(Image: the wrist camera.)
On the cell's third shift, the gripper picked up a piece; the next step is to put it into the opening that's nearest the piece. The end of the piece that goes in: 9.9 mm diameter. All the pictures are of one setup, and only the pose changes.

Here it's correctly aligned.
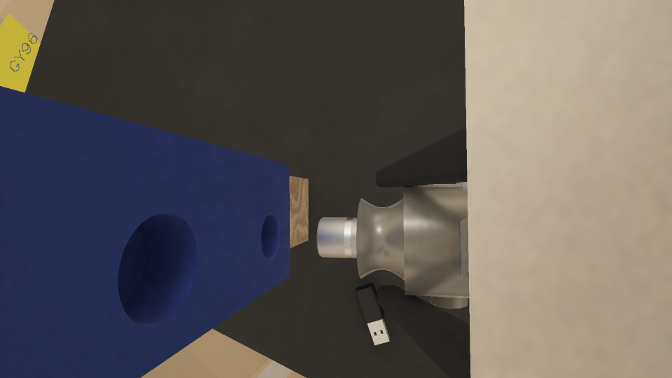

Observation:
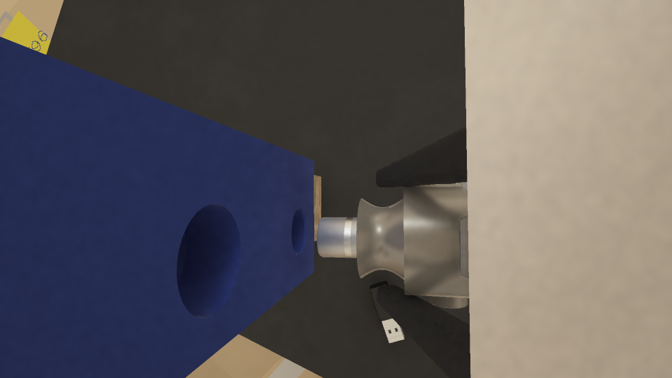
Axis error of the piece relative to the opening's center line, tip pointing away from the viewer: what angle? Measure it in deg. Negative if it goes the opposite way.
0
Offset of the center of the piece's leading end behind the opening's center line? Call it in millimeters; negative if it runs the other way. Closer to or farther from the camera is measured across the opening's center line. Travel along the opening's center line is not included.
-0.8
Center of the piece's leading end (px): [321, 236]

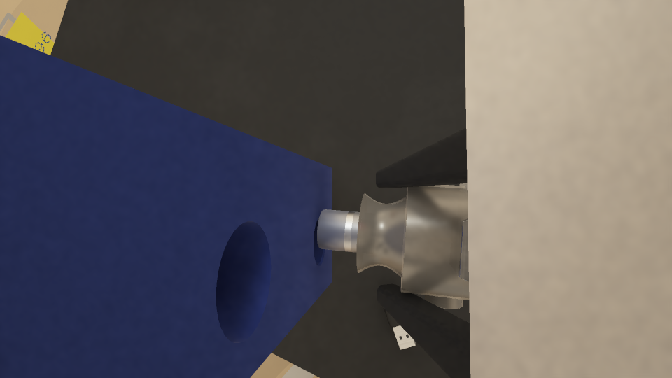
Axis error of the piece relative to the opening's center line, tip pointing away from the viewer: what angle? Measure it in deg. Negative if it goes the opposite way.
-1
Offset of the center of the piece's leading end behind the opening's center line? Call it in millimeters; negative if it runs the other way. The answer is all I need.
-0.5
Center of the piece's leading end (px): [321, 228]

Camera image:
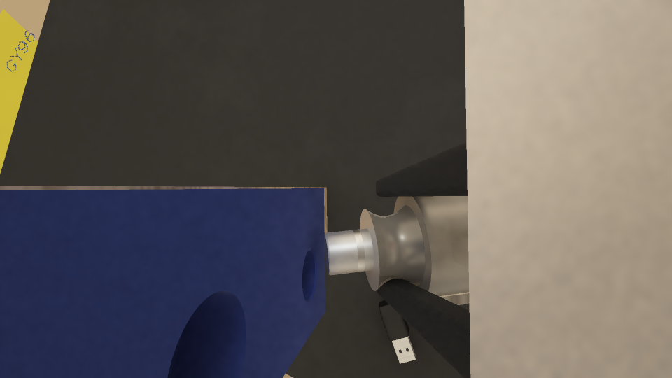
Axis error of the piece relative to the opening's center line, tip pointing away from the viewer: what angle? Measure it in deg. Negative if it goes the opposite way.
-18
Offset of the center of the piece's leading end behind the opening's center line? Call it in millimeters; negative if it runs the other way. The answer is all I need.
1.8
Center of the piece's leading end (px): [326, 254]

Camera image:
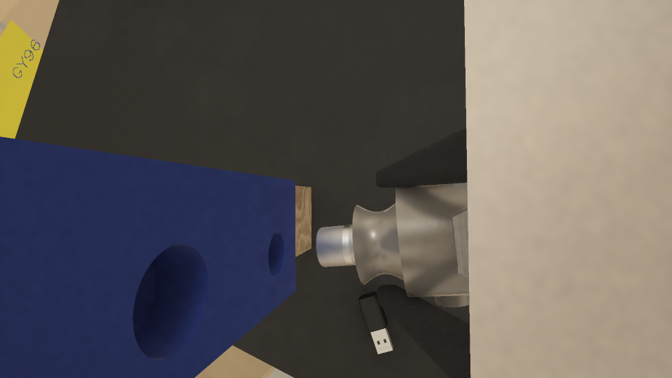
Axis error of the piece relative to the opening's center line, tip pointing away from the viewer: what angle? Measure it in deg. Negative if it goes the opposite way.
4
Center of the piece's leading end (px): [322, 247]

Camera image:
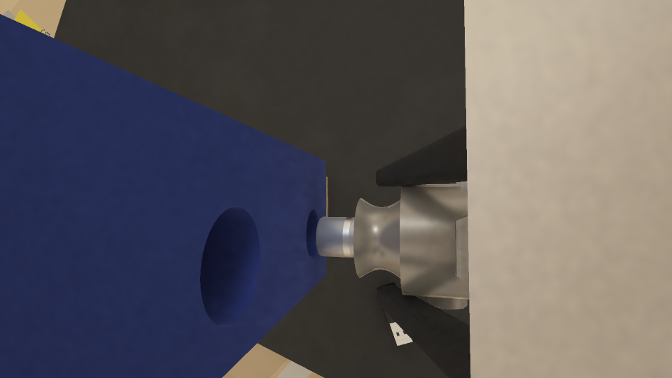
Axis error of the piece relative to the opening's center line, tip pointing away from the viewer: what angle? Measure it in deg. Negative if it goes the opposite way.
3
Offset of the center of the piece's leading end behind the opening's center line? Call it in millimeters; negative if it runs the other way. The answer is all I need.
1.3
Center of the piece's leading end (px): [321, 236]

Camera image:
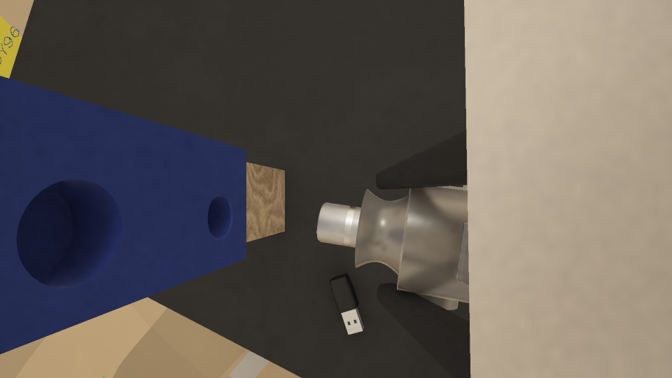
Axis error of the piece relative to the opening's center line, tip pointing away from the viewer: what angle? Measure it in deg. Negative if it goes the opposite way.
-1
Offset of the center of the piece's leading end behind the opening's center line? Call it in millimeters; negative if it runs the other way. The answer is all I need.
1.7
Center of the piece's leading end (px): [322, 221]

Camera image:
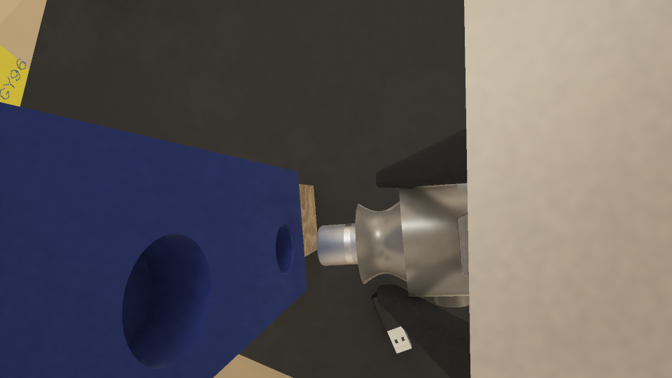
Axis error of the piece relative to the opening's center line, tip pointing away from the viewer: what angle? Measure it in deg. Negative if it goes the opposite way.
0
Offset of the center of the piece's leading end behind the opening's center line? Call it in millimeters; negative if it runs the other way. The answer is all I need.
5.3
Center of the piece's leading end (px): [321, 245]
